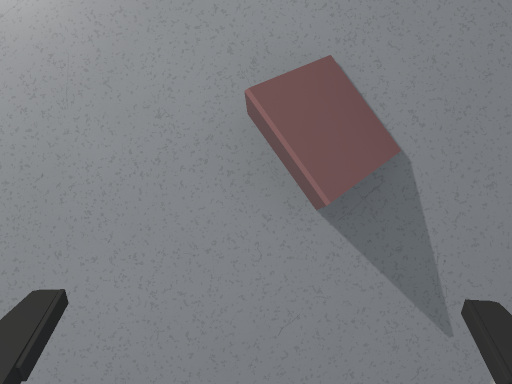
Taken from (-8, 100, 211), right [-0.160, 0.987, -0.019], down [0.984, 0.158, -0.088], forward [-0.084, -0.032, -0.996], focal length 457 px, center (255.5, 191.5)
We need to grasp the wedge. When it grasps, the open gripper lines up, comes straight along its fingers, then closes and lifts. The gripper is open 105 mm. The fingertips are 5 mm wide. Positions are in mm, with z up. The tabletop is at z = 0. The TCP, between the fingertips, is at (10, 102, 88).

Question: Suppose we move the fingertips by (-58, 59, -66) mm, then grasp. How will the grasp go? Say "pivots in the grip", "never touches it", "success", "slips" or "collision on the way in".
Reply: collision on the way in

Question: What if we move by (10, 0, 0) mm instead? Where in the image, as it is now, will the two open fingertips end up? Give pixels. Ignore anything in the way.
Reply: (59, 333) and (457, 344)
